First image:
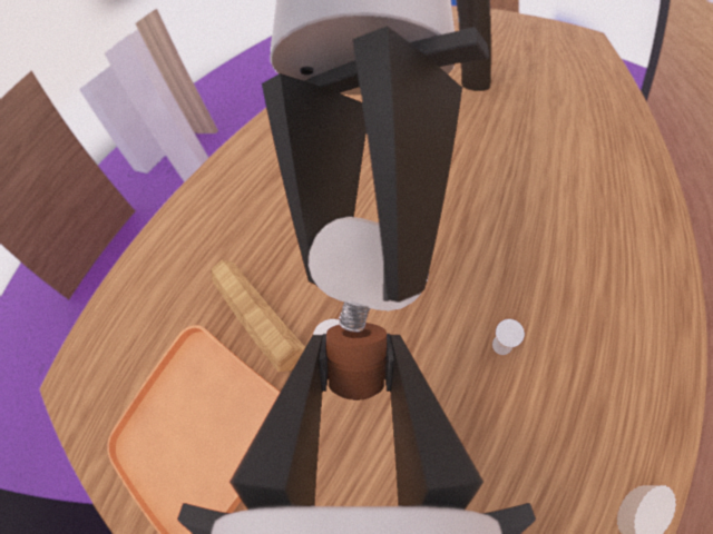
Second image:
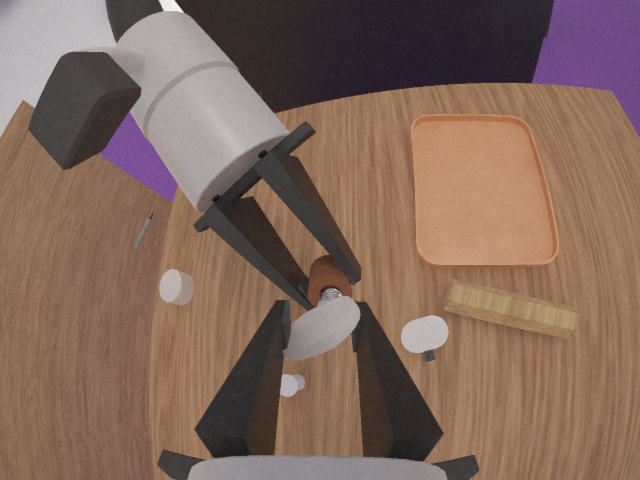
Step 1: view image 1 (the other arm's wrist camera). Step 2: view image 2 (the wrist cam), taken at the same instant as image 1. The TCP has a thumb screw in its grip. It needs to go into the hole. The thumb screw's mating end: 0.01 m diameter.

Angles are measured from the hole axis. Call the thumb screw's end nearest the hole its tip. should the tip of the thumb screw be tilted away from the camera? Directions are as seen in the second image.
yes
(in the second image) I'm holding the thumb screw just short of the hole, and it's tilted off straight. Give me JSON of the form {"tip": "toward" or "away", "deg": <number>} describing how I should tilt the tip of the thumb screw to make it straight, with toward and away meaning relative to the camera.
{"tip": "away", "deg": 2}
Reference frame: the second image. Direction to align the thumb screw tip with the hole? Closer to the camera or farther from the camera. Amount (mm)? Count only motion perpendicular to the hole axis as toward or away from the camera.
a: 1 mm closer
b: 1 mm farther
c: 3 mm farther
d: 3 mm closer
b
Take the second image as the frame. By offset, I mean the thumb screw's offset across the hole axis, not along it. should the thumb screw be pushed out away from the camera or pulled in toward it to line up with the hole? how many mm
pushed out away from the camera, 1 mm
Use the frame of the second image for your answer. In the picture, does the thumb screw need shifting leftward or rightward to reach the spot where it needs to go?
It needs shifting leftward.
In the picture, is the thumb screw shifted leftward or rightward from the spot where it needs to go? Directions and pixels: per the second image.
It's shifted rightward.
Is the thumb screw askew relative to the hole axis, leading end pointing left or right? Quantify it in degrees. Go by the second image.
right, 18°
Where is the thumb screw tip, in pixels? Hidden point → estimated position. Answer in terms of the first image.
[351, 324]
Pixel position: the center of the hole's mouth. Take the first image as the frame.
[356, 332]
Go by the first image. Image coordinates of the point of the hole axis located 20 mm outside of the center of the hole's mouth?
[356, 279]
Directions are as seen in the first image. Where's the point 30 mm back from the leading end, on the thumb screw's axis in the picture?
[374, 248]
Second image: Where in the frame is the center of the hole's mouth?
[330, 294]
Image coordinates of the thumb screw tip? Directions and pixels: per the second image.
[333, 296]
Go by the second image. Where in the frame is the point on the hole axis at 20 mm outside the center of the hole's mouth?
[330, 320]
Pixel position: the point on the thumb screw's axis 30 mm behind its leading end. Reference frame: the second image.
[312, 338]
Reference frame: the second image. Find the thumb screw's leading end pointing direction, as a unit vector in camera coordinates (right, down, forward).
[0.32, -0.42, 0.85]
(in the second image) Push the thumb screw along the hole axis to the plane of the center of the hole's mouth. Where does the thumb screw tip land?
[333, 292]
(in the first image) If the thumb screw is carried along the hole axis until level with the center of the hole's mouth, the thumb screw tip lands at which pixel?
[351, 332]
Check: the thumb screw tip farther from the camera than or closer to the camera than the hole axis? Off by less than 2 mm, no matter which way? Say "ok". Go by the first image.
ok
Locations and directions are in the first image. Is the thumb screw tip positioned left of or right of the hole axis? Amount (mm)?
left, 2 mm
